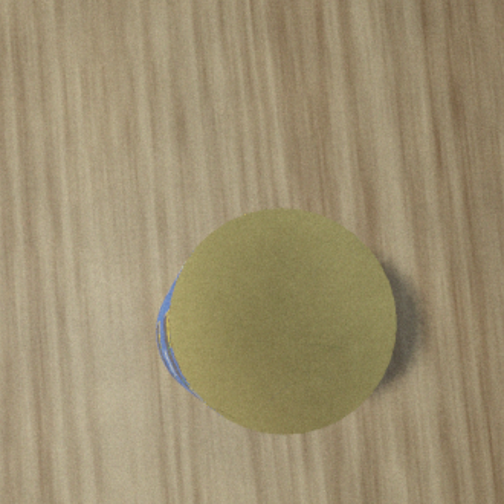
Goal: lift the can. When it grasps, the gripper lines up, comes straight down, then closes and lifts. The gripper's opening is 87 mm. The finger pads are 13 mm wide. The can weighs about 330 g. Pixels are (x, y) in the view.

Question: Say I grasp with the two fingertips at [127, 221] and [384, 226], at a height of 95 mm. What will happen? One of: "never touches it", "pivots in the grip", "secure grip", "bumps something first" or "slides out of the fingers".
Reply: slides out of the fingers
